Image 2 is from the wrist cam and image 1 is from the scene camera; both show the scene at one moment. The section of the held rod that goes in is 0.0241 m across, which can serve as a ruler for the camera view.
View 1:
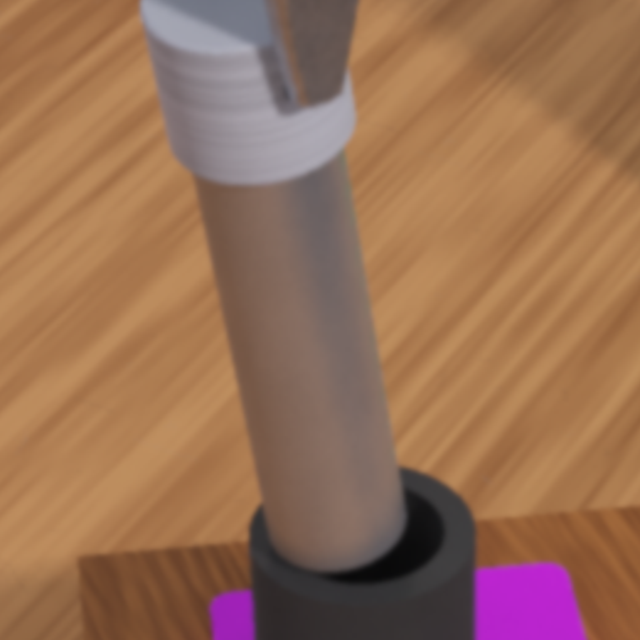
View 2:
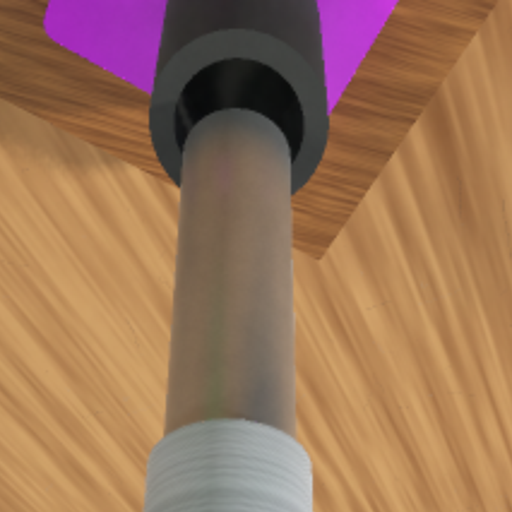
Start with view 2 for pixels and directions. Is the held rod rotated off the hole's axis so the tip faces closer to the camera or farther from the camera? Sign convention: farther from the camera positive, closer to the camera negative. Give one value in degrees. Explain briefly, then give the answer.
If it were straight, the held rod would be seen about 28° from end-on
It's seen about 36° from end-on
Its rear end leans 36 - 28 = 8° farther from the camera, so its tip points closer to the camera
So: -8
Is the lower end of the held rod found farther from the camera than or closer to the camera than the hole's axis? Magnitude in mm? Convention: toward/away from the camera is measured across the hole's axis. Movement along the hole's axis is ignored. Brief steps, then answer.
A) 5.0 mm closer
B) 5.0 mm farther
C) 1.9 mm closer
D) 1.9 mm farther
View 2: tip at (236, 159), hole at (239, 128)
View 1: tip at (337, 522), hole at (362, 531)
Let g be the gap along the axis, d the offset away from view 2's camera, and s the offset to the right in view 2
s ≈ -0.3 mm
In view 2 it looks 6.3 mm out along the axis: 0.44 g + 0.9 d = 6.3
In view 1 it looks 1.7 mm out along the axis: 0.78 g - 0.33 d - 0.53 s = 1.7
Solving: g = 4.1 mm, d = 5.0 mm
So: B
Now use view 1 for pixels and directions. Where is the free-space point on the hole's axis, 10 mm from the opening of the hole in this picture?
(361, 487)
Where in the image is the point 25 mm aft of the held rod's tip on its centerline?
(317, 416)
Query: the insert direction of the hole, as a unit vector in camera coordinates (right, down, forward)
[-0.04, 0.76, 0.64]
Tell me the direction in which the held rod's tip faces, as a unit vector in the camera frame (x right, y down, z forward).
[0.07, 0.70, 0.71]
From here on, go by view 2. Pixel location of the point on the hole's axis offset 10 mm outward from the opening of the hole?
(238, 151)
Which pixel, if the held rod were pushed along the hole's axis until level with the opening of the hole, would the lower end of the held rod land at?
(237, 150)
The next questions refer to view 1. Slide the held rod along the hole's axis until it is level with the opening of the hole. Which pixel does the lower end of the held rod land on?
(337, 540)
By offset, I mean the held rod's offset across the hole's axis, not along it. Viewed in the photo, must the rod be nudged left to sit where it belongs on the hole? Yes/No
No
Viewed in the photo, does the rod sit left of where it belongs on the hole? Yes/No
Yes
